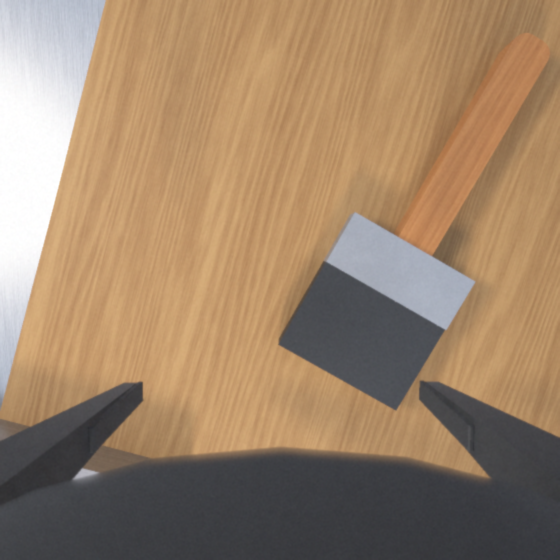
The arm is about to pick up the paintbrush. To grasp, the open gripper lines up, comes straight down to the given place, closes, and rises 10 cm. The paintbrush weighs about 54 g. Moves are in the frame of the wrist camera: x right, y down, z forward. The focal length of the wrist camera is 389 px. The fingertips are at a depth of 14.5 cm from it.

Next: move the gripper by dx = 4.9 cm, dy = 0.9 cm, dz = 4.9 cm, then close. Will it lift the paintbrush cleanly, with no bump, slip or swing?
No.
